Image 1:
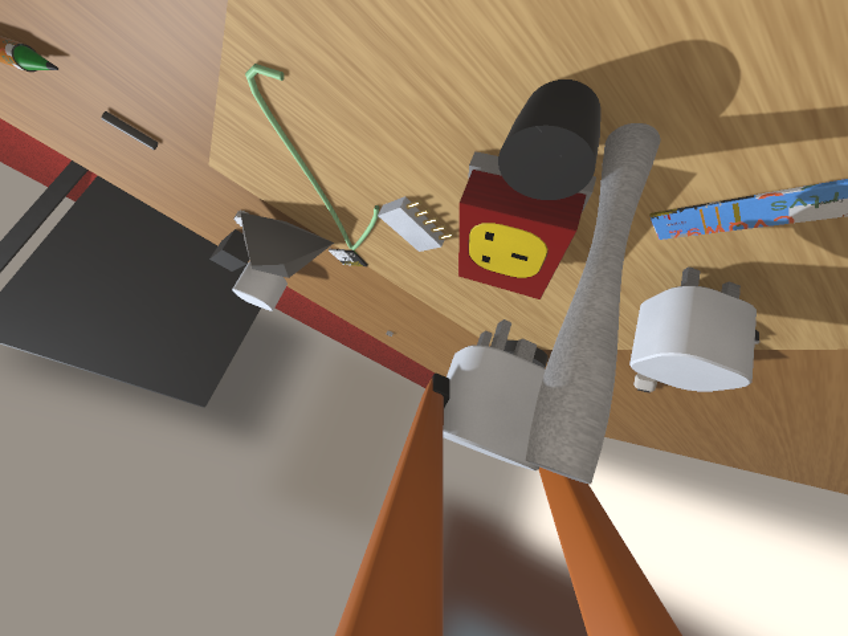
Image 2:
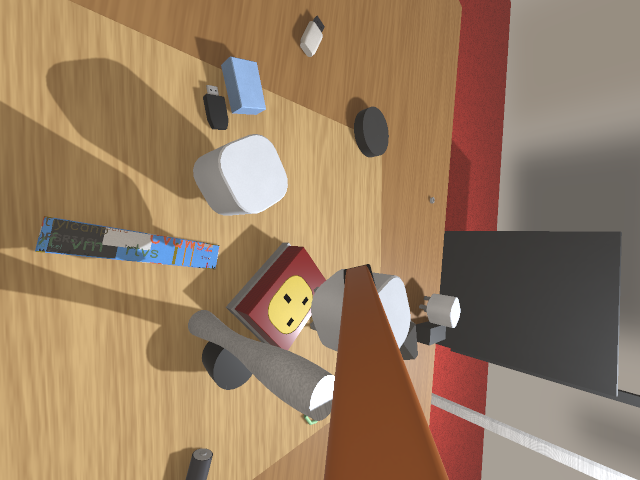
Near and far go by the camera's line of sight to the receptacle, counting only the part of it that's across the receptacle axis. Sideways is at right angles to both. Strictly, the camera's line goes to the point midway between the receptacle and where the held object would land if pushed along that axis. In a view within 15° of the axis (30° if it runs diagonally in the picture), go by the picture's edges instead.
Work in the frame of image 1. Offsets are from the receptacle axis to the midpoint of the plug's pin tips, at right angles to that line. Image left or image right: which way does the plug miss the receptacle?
Image right
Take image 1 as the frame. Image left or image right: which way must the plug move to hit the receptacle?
Image left
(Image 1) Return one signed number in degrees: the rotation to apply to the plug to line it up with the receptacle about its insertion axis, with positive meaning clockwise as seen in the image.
-17
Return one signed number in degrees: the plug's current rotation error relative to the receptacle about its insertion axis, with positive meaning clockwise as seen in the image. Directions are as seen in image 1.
17
